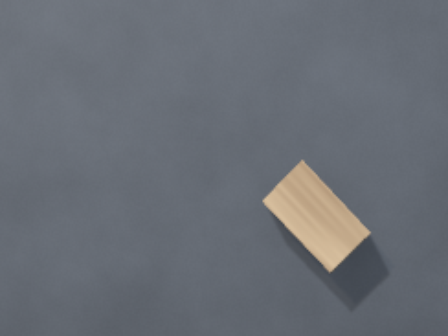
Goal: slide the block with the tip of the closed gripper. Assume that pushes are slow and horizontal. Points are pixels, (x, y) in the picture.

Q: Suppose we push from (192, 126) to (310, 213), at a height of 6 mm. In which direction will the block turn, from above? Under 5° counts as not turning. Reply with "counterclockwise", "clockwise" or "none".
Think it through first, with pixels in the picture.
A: In the picture, it goes mostly right.
The center of mass is at (317, 218).
The push's line passes through the center of mass.
Pushing right, through the center of mass, slides it with almost no turn.
Answer: none
